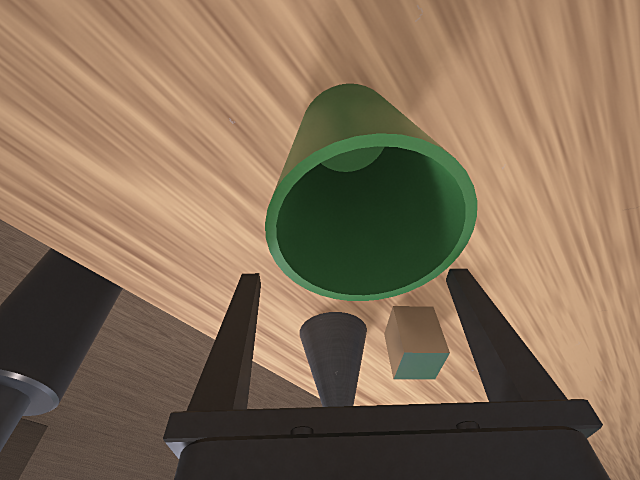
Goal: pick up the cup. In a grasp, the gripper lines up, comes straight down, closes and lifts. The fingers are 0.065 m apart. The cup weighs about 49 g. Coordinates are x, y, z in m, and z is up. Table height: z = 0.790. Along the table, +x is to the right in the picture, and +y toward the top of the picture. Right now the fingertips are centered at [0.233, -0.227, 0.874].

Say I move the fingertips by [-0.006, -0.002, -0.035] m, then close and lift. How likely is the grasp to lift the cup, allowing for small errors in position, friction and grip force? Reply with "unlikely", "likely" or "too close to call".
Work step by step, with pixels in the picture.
Open fingertips: [254, 222] and [406, 219]
Their height above the table: 0.049 m
Way in: a finger hits the cup at [437, 274].
Answer: unlikely

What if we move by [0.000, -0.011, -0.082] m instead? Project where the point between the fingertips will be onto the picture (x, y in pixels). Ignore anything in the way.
[337, 182]

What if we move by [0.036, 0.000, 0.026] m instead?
[488, 338]
